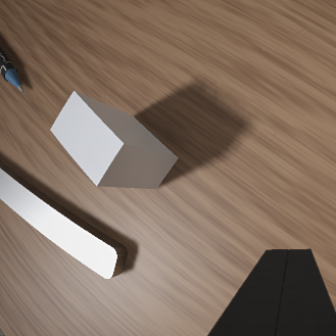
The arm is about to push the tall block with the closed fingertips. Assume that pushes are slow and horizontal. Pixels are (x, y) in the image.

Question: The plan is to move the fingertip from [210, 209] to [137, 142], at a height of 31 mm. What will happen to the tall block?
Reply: It slides, and turns counterclockwise by about 15° (seen from above).
